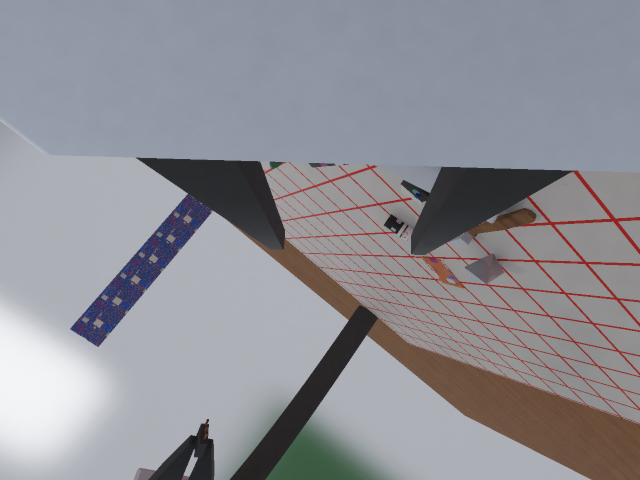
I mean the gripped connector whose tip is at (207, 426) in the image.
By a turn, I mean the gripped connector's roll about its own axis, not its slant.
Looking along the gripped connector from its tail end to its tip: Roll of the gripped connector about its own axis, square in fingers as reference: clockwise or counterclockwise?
Clockwise
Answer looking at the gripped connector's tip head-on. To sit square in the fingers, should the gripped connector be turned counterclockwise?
No
